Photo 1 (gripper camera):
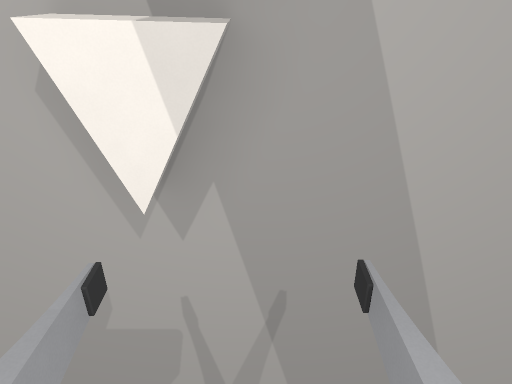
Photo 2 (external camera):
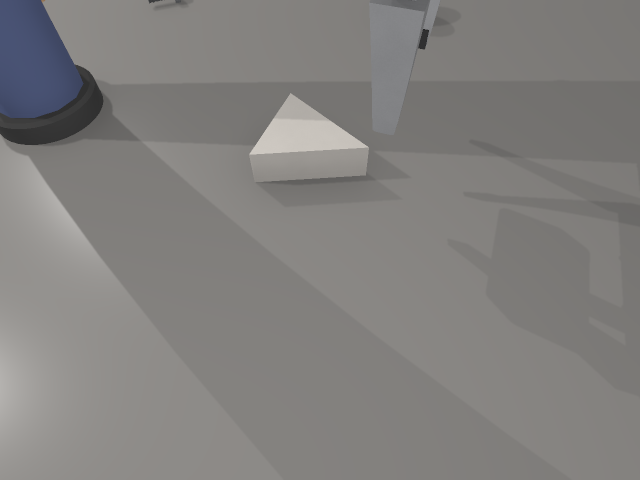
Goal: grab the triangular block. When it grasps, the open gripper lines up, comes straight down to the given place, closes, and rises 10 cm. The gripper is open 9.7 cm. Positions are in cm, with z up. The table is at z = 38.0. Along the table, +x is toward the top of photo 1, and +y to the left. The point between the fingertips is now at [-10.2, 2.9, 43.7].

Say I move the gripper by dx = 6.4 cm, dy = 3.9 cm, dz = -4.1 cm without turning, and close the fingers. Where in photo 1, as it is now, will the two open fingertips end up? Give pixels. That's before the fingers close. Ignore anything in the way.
[15, 83] and [254, 81]

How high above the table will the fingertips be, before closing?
1.5 cm

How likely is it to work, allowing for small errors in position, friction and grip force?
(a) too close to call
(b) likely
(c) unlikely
a

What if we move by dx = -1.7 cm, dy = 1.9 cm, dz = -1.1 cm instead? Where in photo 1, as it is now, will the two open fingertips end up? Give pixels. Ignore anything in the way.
[77, 290] and [300, 288]

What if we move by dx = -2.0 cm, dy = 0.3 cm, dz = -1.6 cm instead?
[119, 287] and [335, 285]

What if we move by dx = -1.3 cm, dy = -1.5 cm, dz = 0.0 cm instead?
[148, 301] and [388, 298]

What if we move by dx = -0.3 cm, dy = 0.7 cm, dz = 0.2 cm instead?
[85, 285] and [336, 282]

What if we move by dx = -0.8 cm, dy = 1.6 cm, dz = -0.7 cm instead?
[74, 279] and [309, 277]

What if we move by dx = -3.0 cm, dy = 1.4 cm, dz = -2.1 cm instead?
[103, 295] and [307, 293]
